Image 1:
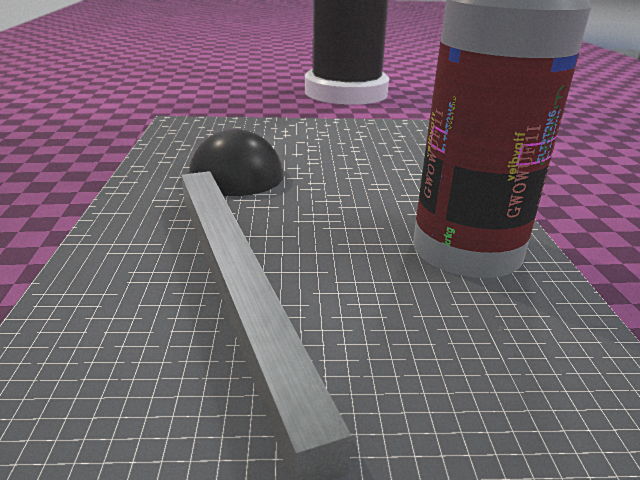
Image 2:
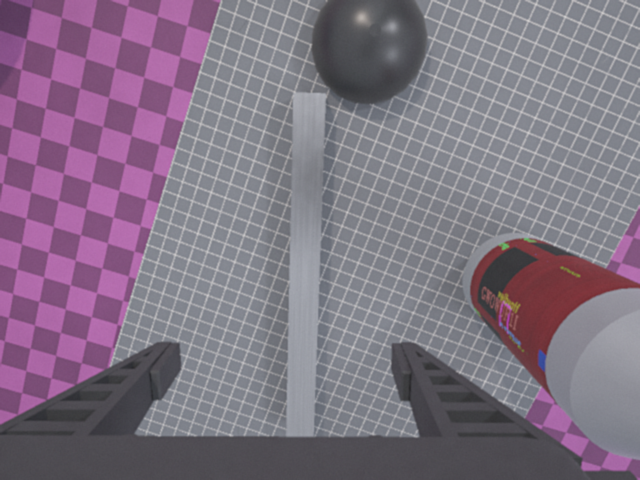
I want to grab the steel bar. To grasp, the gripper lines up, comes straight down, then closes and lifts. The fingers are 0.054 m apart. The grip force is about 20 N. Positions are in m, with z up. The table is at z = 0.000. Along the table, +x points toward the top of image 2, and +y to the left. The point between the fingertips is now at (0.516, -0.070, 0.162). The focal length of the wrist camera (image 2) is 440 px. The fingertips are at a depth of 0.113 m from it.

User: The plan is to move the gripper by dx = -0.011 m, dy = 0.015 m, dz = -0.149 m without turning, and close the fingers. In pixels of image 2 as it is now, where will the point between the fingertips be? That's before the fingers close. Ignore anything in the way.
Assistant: (282, 255)

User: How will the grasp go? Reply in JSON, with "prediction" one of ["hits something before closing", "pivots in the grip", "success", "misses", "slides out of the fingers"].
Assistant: {"prediction": "success"}
